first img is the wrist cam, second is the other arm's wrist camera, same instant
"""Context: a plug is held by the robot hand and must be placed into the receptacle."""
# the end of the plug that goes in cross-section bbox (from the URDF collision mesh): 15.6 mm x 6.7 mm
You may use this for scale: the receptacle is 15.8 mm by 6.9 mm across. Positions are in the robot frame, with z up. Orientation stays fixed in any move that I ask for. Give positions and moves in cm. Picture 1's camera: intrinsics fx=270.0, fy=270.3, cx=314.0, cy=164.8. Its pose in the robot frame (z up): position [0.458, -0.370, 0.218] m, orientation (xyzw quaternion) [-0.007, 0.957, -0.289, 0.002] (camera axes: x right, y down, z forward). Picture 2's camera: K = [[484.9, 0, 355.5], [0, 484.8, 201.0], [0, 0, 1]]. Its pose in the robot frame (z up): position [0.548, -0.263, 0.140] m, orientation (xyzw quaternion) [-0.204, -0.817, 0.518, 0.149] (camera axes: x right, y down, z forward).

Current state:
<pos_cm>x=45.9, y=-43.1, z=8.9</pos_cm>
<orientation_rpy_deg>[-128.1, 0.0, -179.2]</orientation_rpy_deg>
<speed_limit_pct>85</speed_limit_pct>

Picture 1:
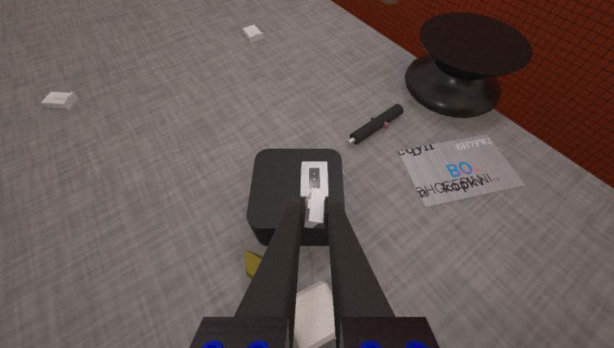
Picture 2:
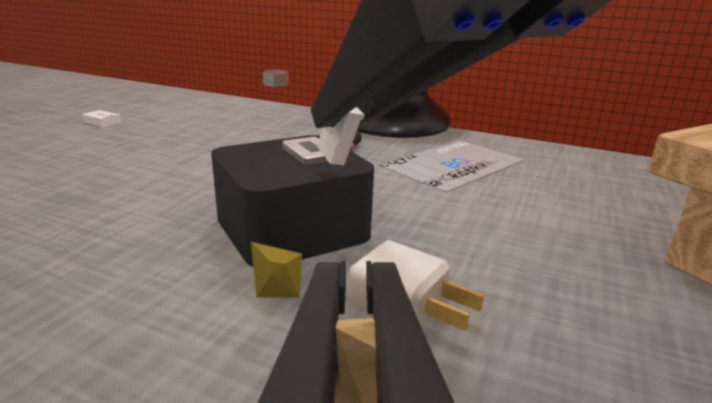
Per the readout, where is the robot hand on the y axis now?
-43.1
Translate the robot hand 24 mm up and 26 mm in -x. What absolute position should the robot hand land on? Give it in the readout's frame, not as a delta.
x=43.3, y=-43.1, z=11.3
